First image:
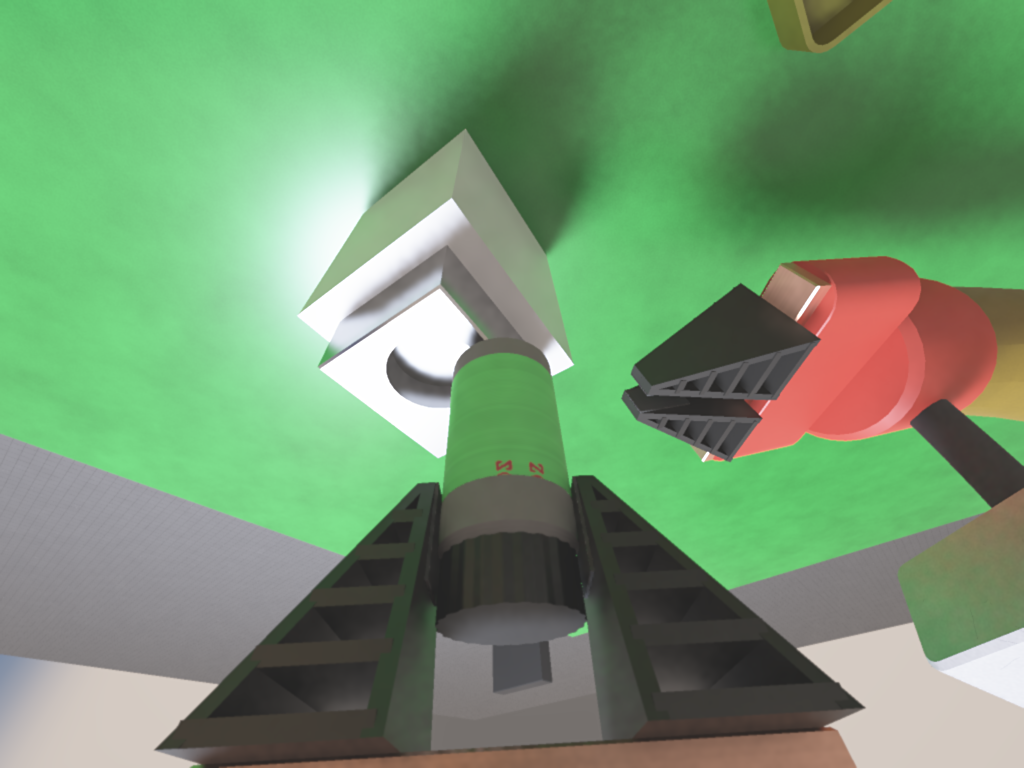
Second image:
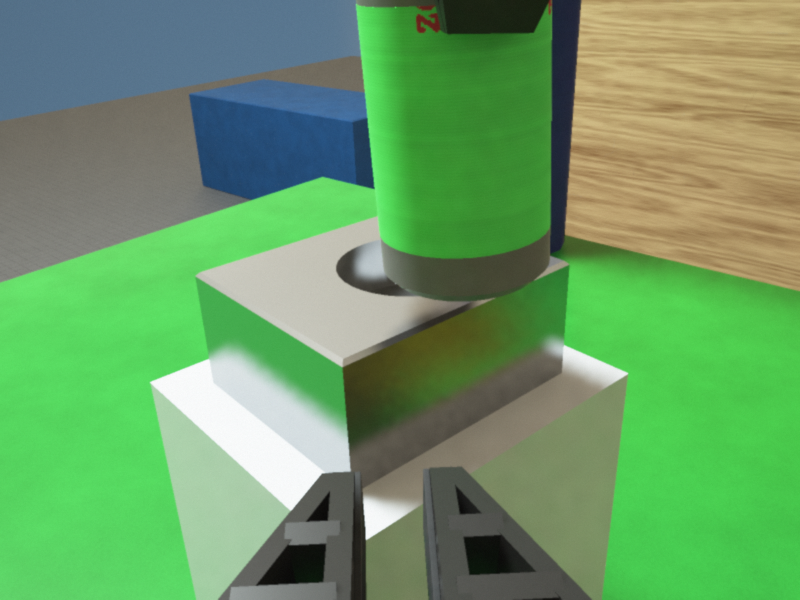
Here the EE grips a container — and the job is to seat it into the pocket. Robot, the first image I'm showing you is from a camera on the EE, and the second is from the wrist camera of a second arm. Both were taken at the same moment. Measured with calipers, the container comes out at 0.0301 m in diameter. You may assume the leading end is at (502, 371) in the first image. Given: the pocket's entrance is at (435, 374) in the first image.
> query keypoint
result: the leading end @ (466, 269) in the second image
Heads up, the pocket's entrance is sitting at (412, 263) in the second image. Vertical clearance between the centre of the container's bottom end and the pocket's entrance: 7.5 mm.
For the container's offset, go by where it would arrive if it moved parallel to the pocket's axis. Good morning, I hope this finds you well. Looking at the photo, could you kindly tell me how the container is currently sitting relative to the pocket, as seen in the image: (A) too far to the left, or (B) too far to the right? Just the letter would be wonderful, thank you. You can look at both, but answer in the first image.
B
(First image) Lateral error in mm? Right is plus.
21.3 mm
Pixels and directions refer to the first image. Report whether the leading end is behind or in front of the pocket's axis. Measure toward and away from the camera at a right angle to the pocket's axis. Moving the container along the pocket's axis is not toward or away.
In front
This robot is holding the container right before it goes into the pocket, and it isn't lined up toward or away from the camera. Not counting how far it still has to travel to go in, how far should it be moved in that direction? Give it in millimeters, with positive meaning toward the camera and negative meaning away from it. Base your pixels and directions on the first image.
-9.3 mm
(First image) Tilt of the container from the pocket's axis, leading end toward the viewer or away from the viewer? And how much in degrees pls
Toward, 3 deg
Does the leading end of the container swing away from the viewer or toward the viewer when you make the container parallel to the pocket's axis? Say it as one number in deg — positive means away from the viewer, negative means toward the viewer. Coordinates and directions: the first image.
3
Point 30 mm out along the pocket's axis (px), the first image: (425, 444)
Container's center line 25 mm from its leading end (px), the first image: (504, 435)
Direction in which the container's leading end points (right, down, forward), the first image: [-0.04, -0.71, 0.70]
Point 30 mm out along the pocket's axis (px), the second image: (408, 122)
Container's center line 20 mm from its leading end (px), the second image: (460, 162)
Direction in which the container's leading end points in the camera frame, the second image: [0.08, 0.89, 0.44]
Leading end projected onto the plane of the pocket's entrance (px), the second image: (465, 306)
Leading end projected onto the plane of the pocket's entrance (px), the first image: (501, 356)
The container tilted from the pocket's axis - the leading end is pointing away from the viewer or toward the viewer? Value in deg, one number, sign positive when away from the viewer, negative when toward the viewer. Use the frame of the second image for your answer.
0
